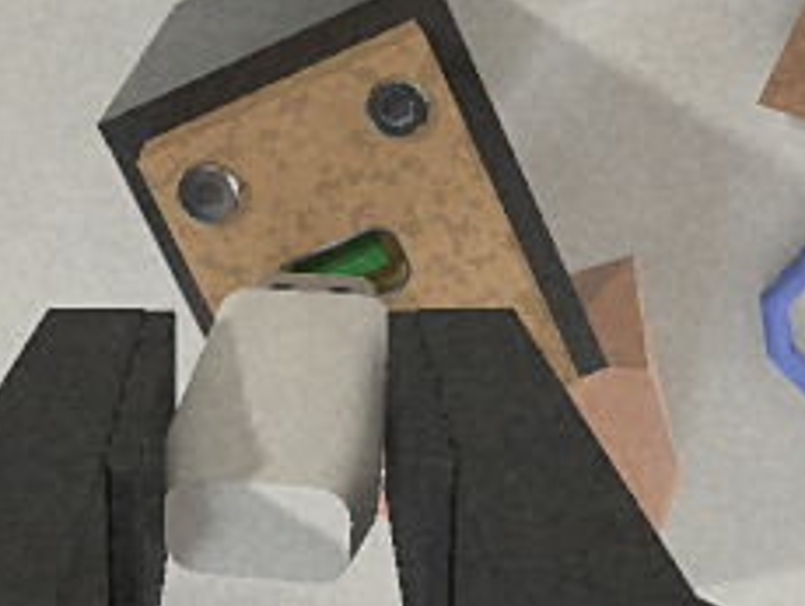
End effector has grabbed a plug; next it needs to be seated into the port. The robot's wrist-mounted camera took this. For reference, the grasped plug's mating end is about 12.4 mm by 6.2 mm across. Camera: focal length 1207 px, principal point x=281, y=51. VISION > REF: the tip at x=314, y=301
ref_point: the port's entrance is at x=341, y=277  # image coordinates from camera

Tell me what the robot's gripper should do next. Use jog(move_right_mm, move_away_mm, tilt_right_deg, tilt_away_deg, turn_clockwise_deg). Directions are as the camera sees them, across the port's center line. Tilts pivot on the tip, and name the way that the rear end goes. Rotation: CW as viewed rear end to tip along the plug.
jog(2.9, -1.0, 8, -3, -25)

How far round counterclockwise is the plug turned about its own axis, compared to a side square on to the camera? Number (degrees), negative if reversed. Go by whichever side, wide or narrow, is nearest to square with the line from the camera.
13
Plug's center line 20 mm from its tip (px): x=288, y=406
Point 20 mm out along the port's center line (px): x=352, y=360
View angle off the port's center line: 21 degrees
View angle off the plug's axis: 27 degrees
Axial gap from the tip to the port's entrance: 3.1 mm
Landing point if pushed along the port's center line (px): x=313, y=290
